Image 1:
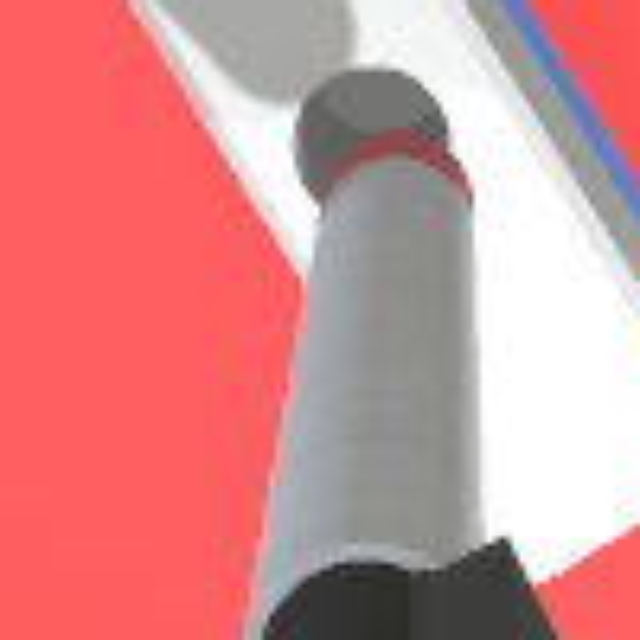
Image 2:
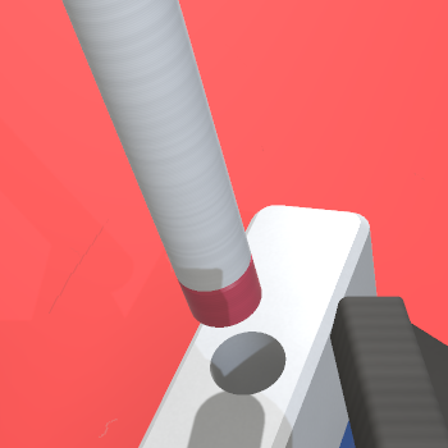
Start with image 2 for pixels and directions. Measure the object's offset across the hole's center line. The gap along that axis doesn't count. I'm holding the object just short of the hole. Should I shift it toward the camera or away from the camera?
I should shift it toward the camera.
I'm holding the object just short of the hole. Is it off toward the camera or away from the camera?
It's off away from the camera.
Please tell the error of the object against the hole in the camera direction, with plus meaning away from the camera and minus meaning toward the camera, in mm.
+3.1 mm
